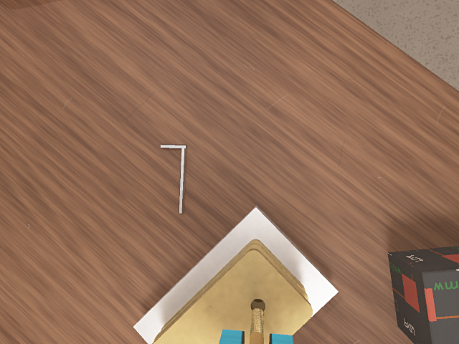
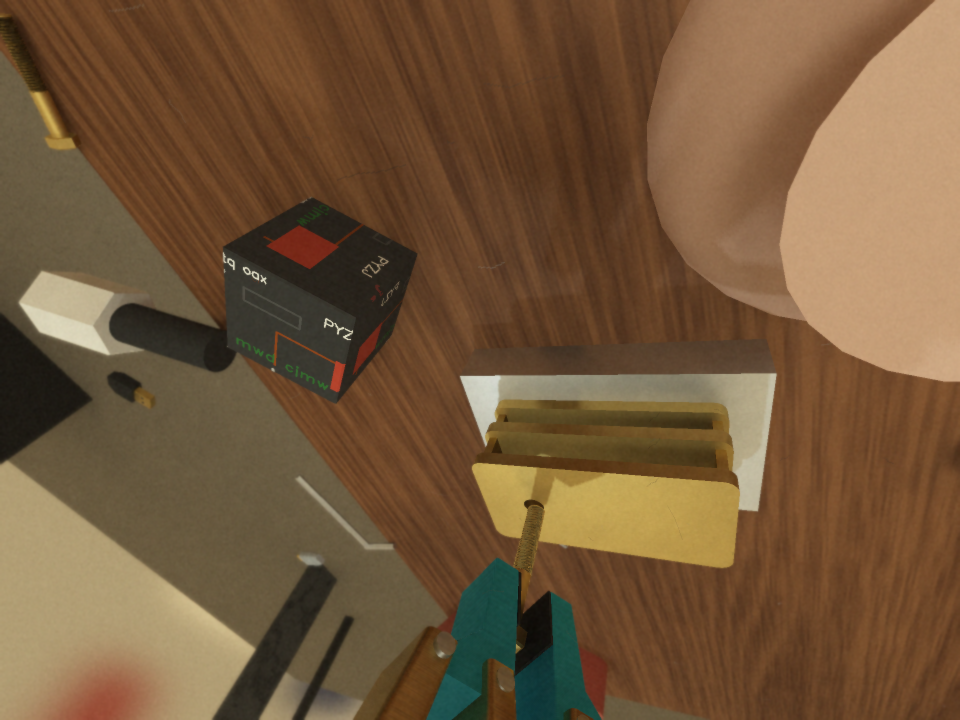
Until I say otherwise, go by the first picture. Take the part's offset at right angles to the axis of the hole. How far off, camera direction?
2.7 mm too far from the camera.
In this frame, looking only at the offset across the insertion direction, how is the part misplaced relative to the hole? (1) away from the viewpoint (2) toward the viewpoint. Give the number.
1
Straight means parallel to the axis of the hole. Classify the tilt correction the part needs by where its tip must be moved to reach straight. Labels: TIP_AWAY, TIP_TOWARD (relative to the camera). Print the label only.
TIP_AWAY
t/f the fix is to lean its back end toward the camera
true
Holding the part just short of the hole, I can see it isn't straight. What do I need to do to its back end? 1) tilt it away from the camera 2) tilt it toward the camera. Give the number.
2
